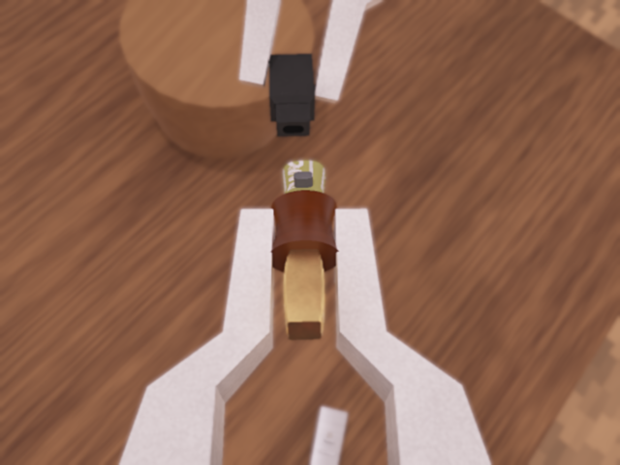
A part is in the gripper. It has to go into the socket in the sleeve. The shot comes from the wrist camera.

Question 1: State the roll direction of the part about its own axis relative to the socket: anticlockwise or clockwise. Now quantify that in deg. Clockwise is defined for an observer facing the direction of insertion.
2° anticlockwise

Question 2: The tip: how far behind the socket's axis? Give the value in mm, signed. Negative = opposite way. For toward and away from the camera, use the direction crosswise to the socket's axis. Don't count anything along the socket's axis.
-1

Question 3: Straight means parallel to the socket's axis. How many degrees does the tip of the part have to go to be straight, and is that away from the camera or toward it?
18°, toward the camera

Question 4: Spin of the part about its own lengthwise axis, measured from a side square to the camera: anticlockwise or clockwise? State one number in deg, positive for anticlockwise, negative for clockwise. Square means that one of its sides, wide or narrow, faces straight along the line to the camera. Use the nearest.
2

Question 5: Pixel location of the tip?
(303, 164)

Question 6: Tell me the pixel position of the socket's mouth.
(293, 129)

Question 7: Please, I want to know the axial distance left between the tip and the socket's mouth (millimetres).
12

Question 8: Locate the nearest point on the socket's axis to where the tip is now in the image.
(294, 166)

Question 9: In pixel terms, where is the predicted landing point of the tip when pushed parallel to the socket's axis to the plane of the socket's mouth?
(301, 127)
